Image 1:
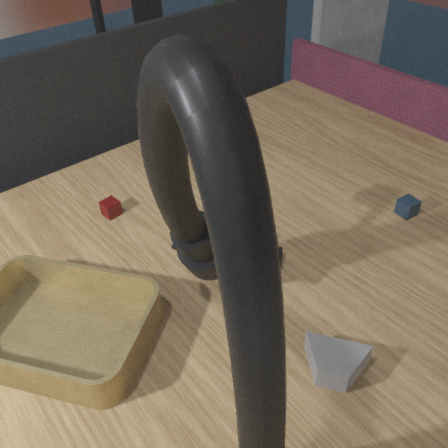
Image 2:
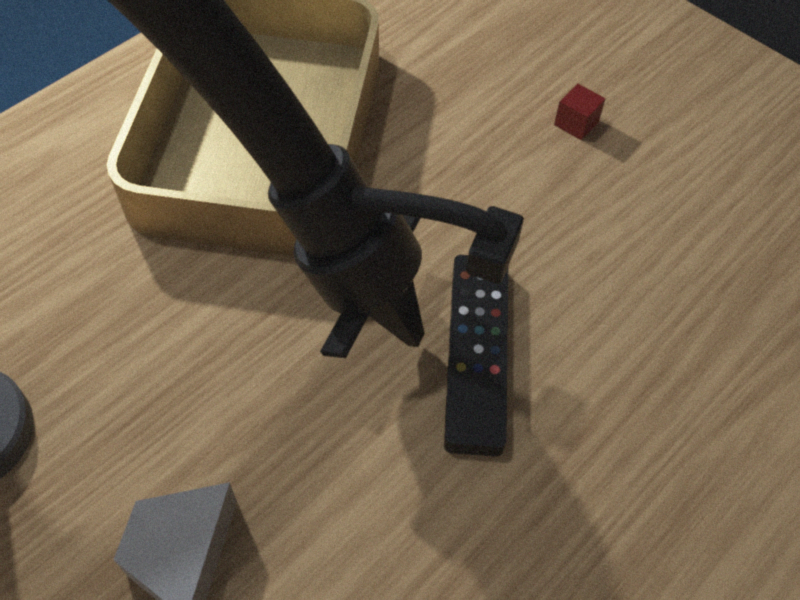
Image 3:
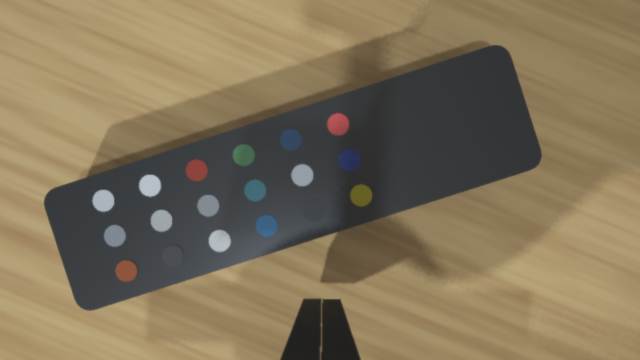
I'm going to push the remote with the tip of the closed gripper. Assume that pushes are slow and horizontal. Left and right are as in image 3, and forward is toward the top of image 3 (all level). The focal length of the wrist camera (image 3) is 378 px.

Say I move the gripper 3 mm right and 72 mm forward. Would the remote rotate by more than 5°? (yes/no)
yes

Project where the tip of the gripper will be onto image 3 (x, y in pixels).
(331, 97)

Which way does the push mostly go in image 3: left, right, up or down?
up

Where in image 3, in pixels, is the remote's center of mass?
(292, 178)
